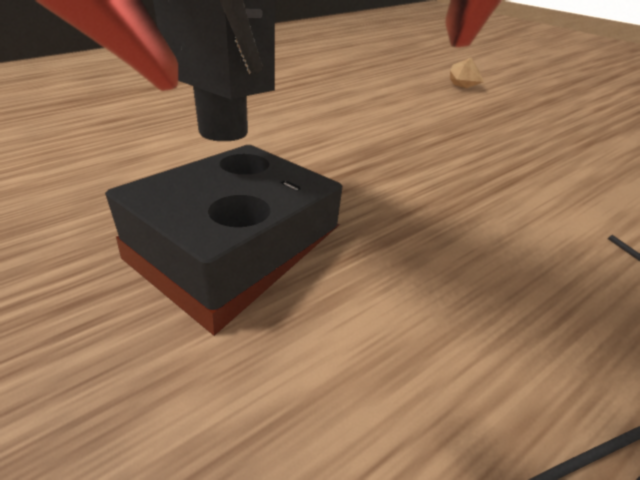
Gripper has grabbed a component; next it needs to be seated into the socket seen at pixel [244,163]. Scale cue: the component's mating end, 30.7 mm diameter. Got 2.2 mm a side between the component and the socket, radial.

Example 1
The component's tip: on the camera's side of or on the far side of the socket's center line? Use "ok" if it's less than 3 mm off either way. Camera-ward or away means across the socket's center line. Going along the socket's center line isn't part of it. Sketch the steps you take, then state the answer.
Leading end at [223, 133], socket at [244, 163]
Gap along the axis ≈ 25.6 mm
Pushed straight in, it lands at [226, 169]
Its miss has a component of 6.0 px towards the camera
Scale that way ≈ 0.62 px/mm
Offset = 6.0 / 0.62 = 9.7 mm
So: camera's side
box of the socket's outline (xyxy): [219, 153, 269, 174]
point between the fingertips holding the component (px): [221, 58]
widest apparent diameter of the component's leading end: 47 px
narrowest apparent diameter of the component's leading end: 16 px
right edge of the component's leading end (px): [247, 133]
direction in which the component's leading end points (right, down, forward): [-0.09, 0.80, 0.59]
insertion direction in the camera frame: [-0.09, 0.80, 0.60]
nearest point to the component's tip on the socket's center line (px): [243, 128]
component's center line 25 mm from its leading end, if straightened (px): [220, 92]
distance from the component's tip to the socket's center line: 15.9 mm
